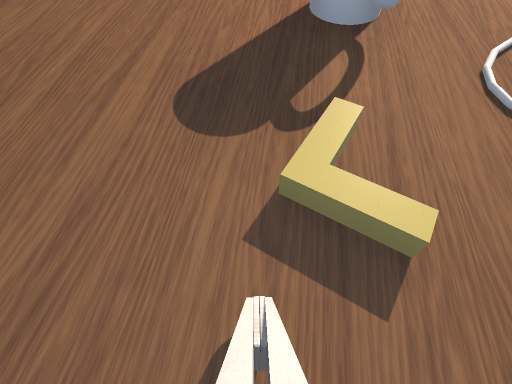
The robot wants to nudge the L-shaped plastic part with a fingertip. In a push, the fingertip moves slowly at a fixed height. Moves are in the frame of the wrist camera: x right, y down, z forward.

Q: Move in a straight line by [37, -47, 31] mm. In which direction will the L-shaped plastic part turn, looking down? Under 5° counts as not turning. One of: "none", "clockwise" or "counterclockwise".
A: none
